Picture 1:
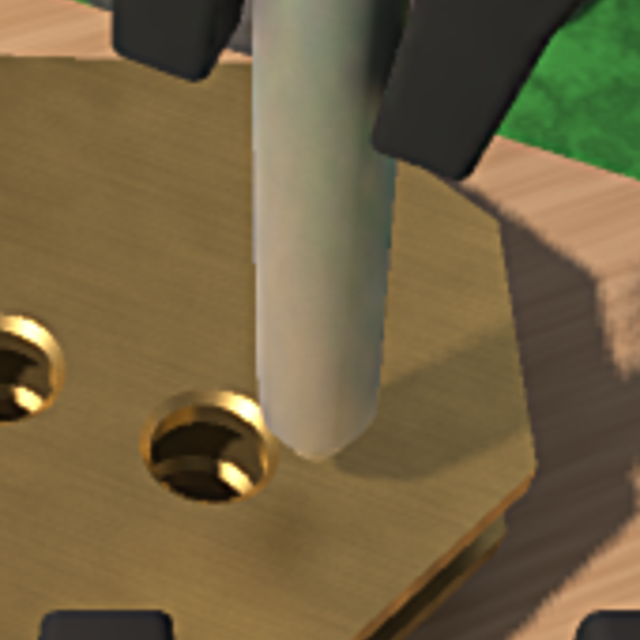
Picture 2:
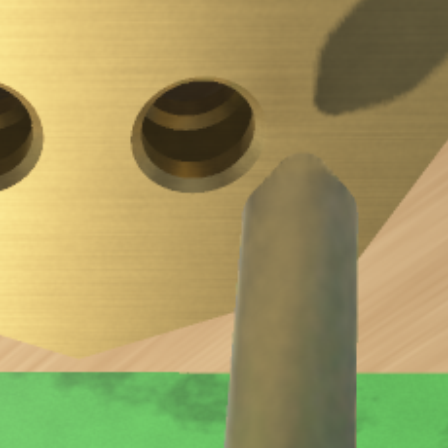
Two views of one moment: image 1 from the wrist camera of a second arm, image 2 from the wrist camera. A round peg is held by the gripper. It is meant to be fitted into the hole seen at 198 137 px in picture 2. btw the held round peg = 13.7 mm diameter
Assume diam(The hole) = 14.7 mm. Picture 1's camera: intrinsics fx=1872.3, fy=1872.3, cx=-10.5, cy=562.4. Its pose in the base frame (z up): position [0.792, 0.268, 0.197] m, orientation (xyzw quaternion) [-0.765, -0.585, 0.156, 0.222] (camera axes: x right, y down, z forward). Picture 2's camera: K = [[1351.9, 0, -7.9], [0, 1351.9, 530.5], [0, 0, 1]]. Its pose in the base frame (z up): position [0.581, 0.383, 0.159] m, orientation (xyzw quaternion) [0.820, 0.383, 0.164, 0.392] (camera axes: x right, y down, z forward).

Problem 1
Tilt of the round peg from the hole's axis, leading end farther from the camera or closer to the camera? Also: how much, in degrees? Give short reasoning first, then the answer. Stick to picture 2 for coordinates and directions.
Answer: If it were straight, the round peg would be seen about 37° from end-on
It's seen about 40° from end-on
Its rear end leans 40 - 37 = 3° farther from the camera, so its leading end points closer to the camera
=> Closer, 3°

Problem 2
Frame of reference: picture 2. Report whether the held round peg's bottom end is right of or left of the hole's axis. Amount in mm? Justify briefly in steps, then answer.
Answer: Leading end at [301, 172], hole at [198, 137]
Gap along the axis ≈ 8.2 mm
Pushed straight in, it lands at [294, 134]
Its miss has a component of 95.5 px right
Scale that way ≈ 7.97 px/mm
Offset = 95.5 / 7.97 = 12.0 mm
=> Right, 12.0 mm

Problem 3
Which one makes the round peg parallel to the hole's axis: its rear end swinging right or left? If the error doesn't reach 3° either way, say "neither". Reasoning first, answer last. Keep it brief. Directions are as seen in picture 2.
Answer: Leading end at [301, 172]
30 mm back along its center line: [293, 348]
If it were straight, that would be at [332, 334]
The difference has a component of 40.5 px left
At about 9.26 px/mm, that's 40.5 / 9.26 = 4.4 mm
Its rear end leans asin(4.4 / 30) = 8° that way, so its leading end points right
=> Right
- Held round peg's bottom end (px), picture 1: [316, 439]
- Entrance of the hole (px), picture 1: [210, 446]
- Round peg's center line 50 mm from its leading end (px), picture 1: [325, 149]
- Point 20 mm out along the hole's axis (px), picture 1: [231, 345]
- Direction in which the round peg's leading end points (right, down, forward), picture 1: [0.13, 0.50, 0.86]
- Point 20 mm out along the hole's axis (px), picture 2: [209, 234]
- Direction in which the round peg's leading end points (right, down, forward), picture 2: [0.16, -0.81, 0.56]
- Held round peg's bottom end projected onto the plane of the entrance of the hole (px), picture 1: [305, 477]

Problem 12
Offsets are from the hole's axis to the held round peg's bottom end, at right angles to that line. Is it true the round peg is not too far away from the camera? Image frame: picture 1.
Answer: Yes

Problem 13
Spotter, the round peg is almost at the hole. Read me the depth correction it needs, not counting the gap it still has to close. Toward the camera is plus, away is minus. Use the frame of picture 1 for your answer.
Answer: -1.3 mm
